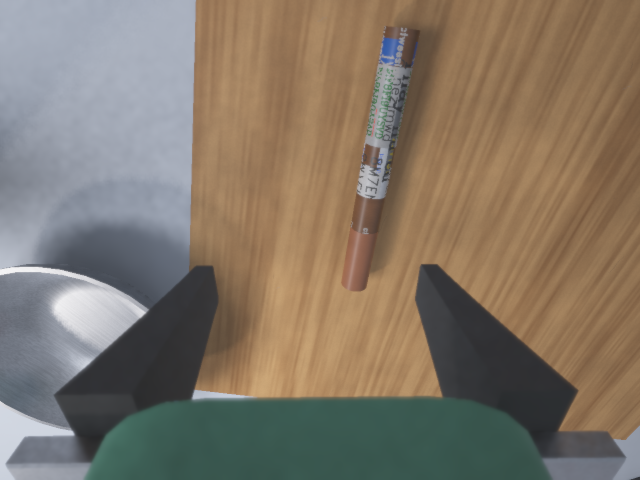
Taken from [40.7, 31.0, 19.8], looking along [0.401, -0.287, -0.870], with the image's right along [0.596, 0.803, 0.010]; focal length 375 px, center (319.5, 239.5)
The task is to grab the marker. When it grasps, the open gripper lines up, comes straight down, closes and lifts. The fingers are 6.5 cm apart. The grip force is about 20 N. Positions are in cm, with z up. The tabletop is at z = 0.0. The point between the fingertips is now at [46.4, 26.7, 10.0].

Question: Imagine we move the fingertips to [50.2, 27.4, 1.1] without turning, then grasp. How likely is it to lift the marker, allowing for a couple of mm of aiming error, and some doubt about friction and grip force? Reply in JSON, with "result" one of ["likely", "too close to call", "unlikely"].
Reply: {"result": "too close to call"}

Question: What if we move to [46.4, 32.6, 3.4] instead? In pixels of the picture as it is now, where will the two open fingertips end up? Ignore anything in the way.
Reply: [351, 124] and [502, 124]

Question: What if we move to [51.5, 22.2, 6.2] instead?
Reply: [240, 347] and [370, 346]
